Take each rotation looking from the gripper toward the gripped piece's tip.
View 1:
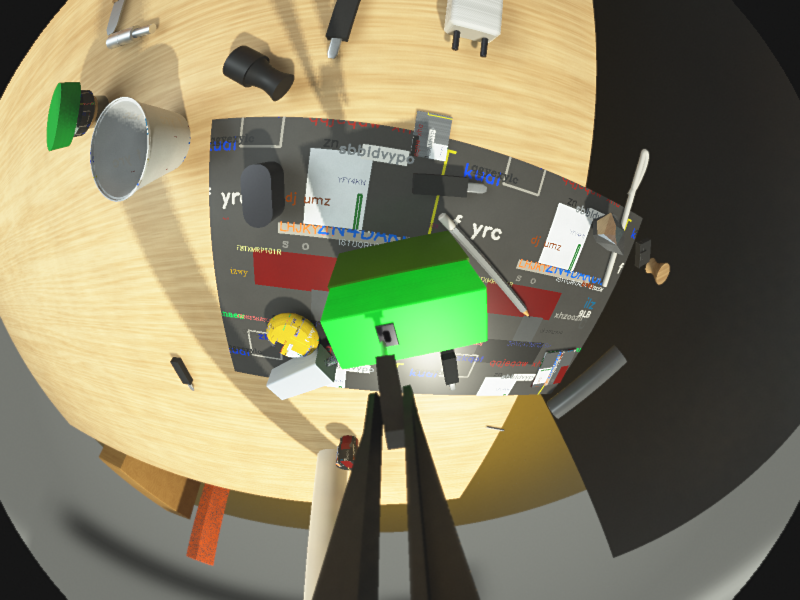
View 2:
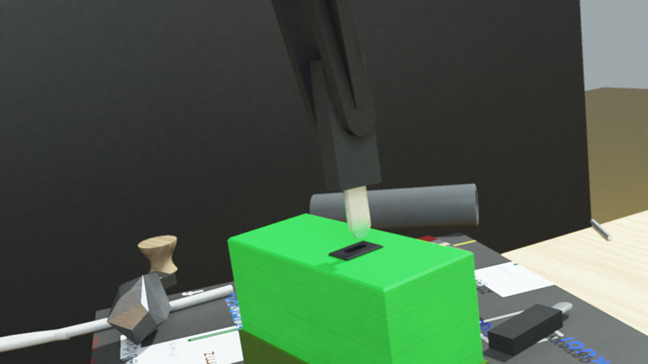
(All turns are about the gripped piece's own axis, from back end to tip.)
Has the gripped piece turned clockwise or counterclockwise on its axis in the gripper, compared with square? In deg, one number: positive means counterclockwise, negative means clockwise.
-12
